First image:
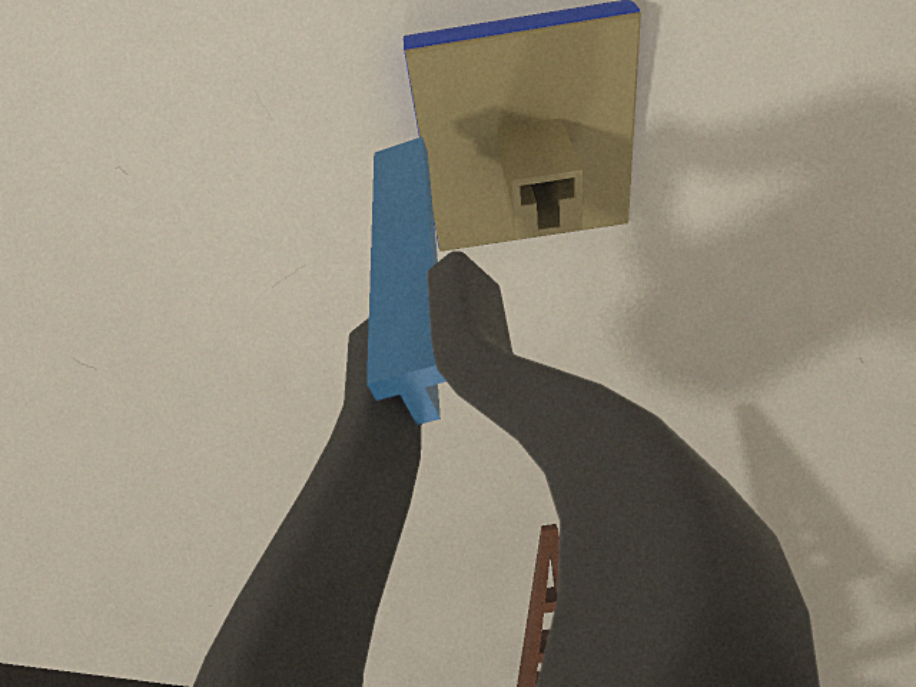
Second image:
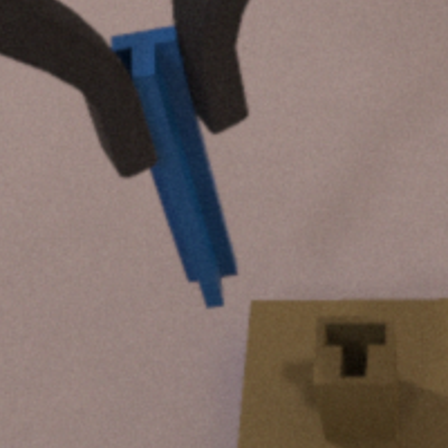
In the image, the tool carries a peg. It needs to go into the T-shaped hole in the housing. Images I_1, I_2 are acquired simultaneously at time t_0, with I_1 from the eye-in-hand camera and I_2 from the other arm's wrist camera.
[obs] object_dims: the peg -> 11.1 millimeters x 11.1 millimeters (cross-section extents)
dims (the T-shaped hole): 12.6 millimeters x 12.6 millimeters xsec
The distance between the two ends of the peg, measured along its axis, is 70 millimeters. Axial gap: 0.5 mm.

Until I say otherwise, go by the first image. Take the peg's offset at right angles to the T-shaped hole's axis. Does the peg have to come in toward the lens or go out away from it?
out
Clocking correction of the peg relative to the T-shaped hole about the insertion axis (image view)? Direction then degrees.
CW 10 deg
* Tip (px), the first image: (406,166)
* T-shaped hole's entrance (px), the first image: (548,206)
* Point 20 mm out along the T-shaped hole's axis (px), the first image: (564,255)
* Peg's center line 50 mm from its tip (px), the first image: (412,312)
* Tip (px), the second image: (213,286)
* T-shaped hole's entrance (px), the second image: (354,349)
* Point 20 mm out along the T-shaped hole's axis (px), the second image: (347,297)
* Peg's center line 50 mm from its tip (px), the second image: (166,132)
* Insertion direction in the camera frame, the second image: [0.03, 0.58, 0.81]
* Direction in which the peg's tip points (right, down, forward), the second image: [0.03, 0.58, 0.82]
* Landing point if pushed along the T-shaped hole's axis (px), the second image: (214,287)
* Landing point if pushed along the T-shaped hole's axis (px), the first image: (406,165)
